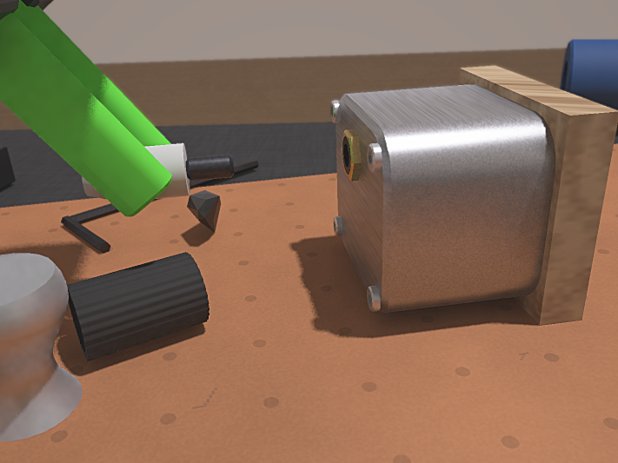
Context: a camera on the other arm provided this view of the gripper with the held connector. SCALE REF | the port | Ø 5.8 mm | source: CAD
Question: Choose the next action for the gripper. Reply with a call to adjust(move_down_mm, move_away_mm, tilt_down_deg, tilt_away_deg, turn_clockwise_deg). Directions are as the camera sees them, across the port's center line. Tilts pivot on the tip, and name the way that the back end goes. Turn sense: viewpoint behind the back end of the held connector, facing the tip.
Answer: adjust(0.0, 0.0, 0, 0, 0)
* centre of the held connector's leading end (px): (233, 165)
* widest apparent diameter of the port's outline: 24 px
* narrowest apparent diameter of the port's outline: 5 px
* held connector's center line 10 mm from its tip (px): (190, 169)
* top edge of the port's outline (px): (345, 143)
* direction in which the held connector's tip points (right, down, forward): [0.99, -0.10, 0.12]
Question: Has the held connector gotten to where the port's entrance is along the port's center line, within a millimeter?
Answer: no
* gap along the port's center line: 27.4 mm
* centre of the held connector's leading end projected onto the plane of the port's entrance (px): (346, 155)
